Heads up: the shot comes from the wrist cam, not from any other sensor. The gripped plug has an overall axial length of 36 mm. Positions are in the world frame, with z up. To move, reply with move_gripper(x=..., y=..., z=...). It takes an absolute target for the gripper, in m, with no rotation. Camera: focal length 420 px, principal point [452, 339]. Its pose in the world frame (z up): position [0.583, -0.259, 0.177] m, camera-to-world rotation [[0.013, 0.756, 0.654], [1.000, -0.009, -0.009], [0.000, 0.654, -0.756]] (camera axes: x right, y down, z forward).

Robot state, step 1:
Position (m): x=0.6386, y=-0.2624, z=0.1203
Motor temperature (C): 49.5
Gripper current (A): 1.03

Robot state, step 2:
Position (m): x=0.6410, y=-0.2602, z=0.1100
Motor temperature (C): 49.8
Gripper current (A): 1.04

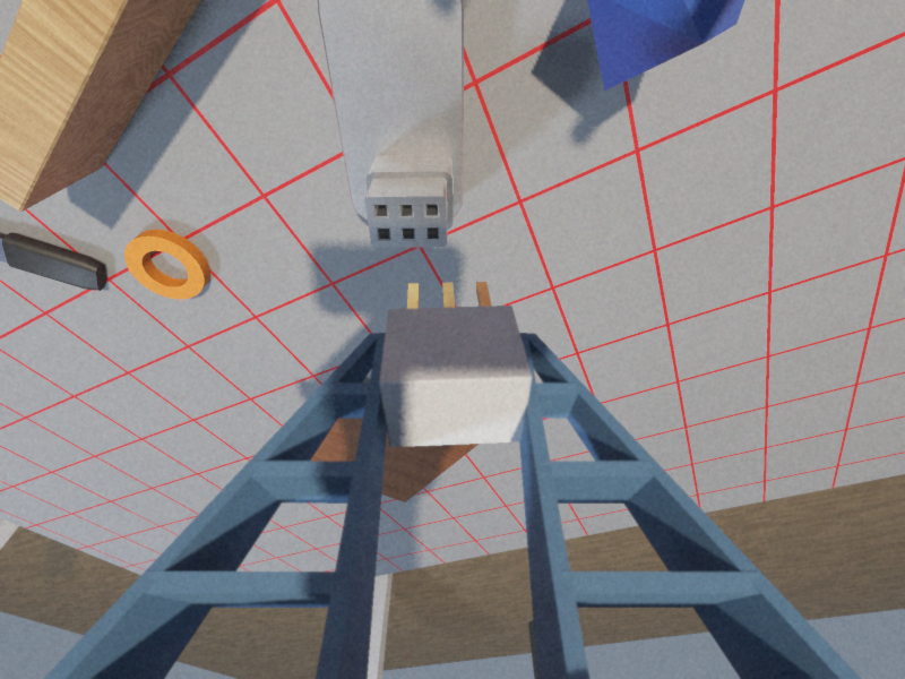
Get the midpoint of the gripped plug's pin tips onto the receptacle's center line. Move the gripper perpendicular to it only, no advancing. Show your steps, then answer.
Now at x=0.6410, y=-0.2602, z=0.1100
Move by x=-0.0002, y=-0.0133, z=0.0000
x: 0.6410 - 0.0002 = 0.6408
y: -0.2602 - 0.0133 = -0.2735
z: 0.1100 + 0.0000 = 0.1100
=> move_gripper(x=0.6408, y=-0.2735, z=0.1100)

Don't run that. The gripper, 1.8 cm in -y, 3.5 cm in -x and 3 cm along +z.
move_gripper(x=0.6060, y=-0.2782, z=0.1400)

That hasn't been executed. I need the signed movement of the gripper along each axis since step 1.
x=0.0024, y=0.0022, z=-0.0103
